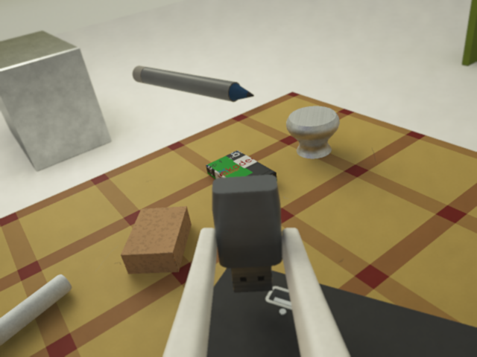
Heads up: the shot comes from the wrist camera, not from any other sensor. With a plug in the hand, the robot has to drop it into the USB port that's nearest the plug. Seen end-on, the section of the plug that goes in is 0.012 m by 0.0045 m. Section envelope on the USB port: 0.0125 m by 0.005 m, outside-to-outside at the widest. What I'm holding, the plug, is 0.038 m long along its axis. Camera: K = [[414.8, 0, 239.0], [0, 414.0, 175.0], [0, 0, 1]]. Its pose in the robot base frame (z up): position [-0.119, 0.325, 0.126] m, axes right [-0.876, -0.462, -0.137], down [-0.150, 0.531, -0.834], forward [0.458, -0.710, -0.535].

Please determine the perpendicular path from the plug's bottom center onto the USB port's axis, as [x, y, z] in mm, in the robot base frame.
[-9.9, -4.2, 0.0]

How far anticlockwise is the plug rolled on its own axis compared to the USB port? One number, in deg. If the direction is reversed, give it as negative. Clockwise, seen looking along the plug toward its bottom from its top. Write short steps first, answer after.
Across its bottom, its midline runs from [233, 287] to [272, 286]
Matched to the USB port, that would run from [236, 281] to [270, 292]
So it's rolled about 28° anticlockwise
Final answer: 28

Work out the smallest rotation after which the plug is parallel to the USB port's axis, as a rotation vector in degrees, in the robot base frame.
[-3, 2, 0]

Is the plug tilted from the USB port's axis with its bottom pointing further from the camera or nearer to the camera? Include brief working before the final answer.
If it were straight, the plug would be seen about 42° from end-on
It's seen about 44° from end-on
Its top leans 44 - 42 = 2° further from the camera, so its bottom points nearer to the camera
Final answer: nearer

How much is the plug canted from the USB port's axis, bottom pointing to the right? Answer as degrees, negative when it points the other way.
-4

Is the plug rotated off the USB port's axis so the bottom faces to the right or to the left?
left

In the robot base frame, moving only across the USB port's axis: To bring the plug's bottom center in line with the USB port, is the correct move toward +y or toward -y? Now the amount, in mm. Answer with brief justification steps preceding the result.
Move to the right ≈ 10.6 mm, along [-0.86, -0.51, 0.00]
Move further from the camera ≈ -1.4 mm, along [0.51, -0.86, 0.00]
y: 10.6 × -0.51 + -1.4 × -0.86 = -4.2 mm
Final answer: -y, 4.2 mm

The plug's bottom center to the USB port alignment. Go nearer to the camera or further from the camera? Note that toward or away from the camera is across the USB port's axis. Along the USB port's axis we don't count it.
nearer

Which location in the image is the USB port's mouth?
[289, 299]

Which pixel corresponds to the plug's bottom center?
[253, 287]

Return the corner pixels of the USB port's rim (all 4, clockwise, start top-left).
[274, 288], [310, 299], [305, 311], [268, 299]

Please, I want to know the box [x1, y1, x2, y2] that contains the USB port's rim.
[268, 288, 310, 311]

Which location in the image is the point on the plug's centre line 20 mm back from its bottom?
[248, 236]

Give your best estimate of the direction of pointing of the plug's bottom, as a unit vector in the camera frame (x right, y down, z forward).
[0.08, 0.86, 0.51]

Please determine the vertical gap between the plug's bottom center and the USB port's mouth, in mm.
6.1 mm

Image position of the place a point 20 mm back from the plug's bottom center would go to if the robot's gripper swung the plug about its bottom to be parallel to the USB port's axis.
[244, 238]

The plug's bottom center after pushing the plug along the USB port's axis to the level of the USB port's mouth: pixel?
[255, 300]

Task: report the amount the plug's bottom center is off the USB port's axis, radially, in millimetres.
10.7 mm
